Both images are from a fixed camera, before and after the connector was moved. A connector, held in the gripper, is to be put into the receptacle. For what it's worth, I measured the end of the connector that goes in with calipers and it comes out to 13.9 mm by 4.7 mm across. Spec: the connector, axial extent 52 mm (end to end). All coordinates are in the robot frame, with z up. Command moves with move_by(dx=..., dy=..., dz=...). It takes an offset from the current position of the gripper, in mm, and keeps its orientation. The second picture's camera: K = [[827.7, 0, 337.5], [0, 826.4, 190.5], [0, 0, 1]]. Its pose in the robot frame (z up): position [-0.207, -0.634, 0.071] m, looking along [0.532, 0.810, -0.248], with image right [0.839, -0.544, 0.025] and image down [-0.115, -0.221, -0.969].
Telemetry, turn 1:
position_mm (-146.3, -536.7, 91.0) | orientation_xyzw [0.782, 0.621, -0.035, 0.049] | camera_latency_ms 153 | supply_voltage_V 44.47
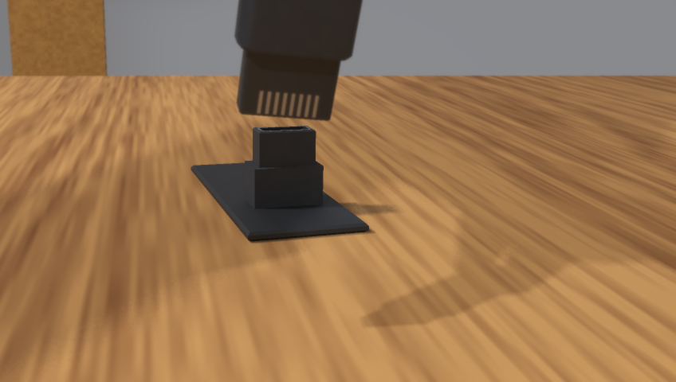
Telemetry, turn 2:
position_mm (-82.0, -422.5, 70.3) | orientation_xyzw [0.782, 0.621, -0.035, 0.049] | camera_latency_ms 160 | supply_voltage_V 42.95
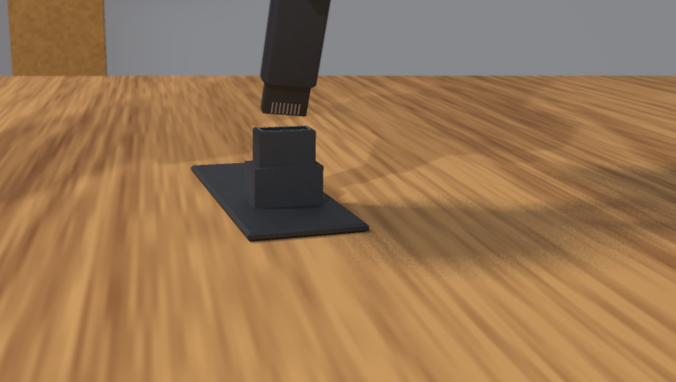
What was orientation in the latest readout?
[0.782, 0.621, -0.035, 0.049]
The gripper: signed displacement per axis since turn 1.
(64.3, 114.2, -20.7)
